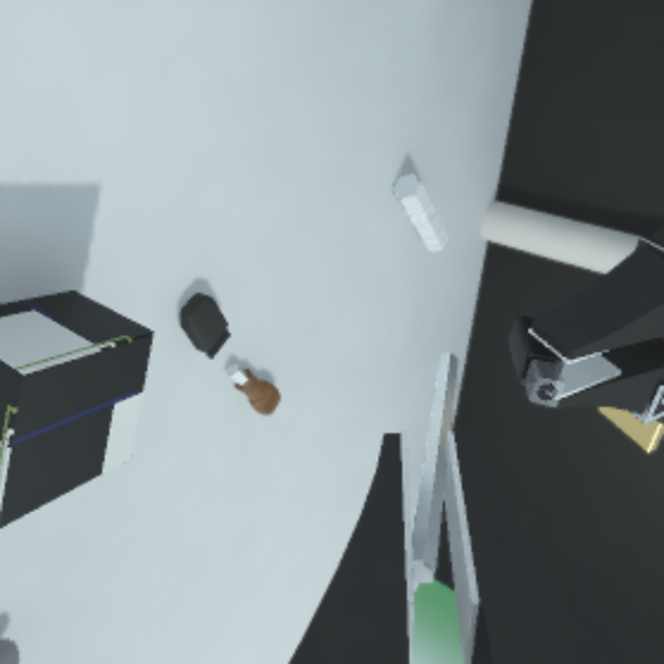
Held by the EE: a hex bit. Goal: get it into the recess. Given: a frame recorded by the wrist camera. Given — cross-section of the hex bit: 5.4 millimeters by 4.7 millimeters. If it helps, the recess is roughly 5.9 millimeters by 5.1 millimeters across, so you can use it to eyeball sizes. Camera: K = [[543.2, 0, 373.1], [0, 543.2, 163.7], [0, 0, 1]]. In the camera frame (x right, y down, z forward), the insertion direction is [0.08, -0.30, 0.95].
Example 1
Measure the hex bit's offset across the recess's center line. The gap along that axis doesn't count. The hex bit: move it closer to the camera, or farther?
Farther
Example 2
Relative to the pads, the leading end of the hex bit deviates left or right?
right
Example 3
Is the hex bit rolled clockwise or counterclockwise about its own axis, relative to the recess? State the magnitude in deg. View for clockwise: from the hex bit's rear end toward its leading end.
Can't tell exactly from this view: probably between 13 degrees clockwise and 21 degrees counterclockwise. A closer look or another angle would help.
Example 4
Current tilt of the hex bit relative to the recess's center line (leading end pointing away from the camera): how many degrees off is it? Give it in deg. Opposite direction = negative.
+3
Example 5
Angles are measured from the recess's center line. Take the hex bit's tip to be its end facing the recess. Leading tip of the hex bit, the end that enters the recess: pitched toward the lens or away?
Away
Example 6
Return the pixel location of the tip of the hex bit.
(448, 359)
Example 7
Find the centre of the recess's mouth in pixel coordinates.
(547, 392)
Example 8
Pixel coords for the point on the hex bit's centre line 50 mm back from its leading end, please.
(426, 526)
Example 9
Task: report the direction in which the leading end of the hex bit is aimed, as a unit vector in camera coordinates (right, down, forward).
[0.21, -0.27, 0.94]
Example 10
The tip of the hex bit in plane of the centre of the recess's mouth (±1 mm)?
yes
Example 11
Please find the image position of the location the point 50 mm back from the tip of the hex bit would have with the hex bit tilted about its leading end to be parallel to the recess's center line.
(463, 536)
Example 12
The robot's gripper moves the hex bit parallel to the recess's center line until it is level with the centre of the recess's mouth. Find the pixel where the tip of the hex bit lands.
(448, 358)
